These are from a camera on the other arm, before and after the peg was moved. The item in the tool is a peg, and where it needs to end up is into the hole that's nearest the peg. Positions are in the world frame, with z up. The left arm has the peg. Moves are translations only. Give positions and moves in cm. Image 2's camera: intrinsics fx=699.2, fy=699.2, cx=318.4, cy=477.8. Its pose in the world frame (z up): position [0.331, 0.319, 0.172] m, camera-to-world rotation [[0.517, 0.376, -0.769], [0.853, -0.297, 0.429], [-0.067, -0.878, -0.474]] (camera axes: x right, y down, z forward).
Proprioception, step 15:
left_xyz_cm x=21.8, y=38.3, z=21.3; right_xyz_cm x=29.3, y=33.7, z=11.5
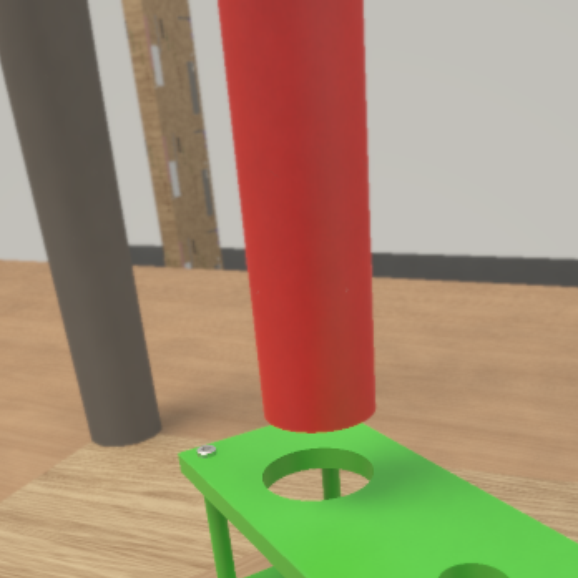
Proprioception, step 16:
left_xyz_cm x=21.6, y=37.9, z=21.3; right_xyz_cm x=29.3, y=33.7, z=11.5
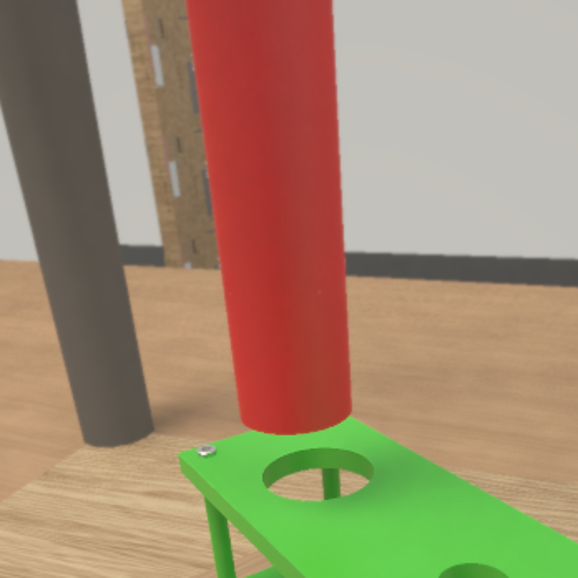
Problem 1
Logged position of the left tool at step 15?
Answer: x=21.8, y=38.3, z=21.3
